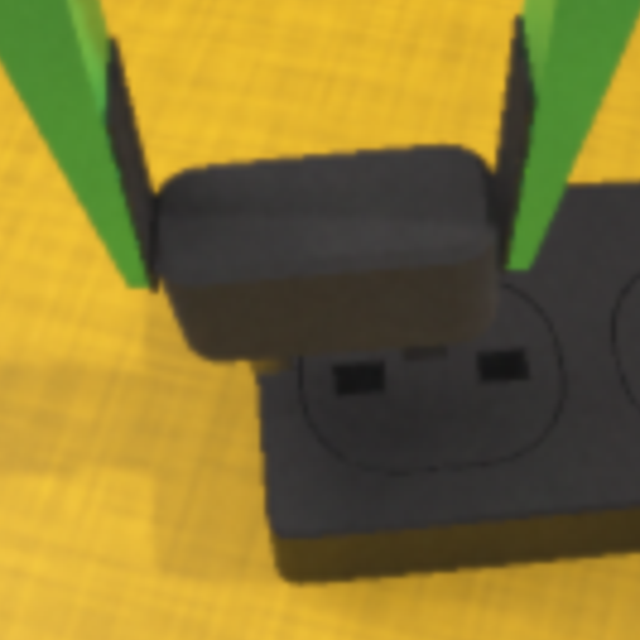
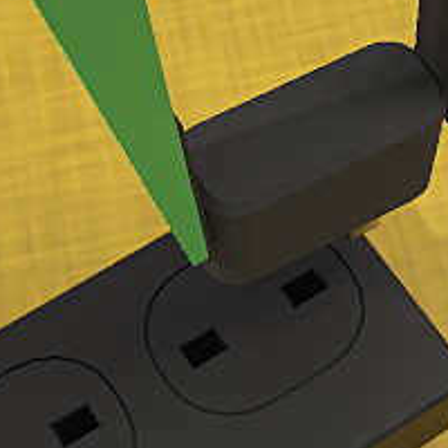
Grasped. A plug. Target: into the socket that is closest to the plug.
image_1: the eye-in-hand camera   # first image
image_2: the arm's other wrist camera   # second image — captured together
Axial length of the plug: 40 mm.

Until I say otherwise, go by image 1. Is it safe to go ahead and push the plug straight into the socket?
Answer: No. Tilt the plug's back end 4.0 degrees to the right, pivoting on its bottom. Twist it 2.4 degrees anticlockwise, as seen from its back end. Move the plug 0.0125 m to the right and 0.0029 m further from the camera. Then slide it straight in.

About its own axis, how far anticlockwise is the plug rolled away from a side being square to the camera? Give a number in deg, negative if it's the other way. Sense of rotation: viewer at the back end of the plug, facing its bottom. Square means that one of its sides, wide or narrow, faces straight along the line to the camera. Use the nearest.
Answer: -6.4

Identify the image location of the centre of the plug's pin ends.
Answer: (348, 355)

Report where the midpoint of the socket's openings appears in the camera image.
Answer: (431, 371)

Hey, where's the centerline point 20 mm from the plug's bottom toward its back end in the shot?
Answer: (336, 287)

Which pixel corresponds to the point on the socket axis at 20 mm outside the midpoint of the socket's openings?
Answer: (437, 307)

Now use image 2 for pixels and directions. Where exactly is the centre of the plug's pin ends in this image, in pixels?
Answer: (306, 252)

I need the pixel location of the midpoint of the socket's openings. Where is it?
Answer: (254, 316)

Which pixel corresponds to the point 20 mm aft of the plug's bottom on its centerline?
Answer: (309, 192)

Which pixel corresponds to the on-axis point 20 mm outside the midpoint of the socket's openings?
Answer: (245, 268)

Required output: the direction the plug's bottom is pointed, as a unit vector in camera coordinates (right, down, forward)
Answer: [-0.03, 0.42, 0.91]

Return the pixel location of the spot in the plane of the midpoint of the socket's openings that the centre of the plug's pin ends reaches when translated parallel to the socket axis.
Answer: (308, 277)

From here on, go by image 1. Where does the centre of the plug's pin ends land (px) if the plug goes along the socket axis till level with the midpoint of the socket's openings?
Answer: (349, 385)

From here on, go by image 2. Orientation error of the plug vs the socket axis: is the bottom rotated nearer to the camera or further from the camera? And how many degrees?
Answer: 1.7 degrees nearer

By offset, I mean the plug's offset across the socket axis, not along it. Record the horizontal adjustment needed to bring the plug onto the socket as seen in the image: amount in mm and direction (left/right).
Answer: 11.0 mm left

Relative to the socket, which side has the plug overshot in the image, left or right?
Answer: Right
